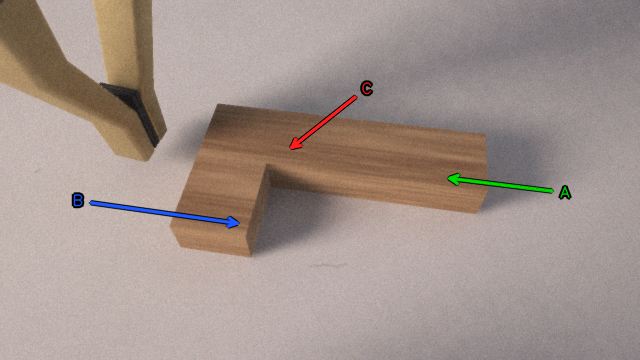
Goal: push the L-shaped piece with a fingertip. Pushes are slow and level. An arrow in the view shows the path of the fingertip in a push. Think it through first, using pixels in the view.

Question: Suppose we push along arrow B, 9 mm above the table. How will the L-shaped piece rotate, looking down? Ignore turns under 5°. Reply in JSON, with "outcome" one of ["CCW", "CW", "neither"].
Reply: Center of mass: (317, 167)
Path: (91, 202) to (236, 223)
Looking along the push, its line passes 29 mm right of the center of mass.
Pushing on the right turns it counterclockwise.
Answer: {"outcome": "CCW"}
